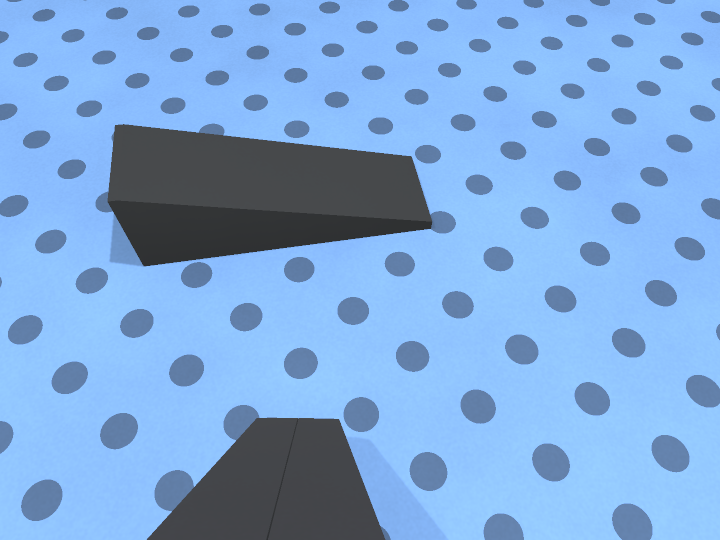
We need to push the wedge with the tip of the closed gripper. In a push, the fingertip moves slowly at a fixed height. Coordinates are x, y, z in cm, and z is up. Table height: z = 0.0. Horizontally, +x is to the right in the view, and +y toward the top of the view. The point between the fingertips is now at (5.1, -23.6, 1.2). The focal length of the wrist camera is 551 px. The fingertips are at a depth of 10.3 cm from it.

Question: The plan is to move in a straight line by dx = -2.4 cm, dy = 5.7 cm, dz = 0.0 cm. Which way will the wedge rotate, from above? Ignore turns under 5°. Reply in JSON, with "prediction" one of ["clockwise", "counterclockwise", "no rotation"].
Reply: {"prediction": "clockwise"}

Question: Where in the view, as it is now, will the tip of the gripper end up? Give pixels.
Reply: (212, 194)

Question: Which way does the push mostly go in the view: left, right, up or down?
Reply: up

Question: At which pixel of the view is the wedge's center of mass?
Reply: (245, 194)

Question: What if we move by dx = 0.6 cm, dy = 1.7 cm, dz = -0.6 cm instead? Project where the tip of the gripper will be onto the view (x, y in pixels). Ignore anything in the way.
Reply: (336, 356)
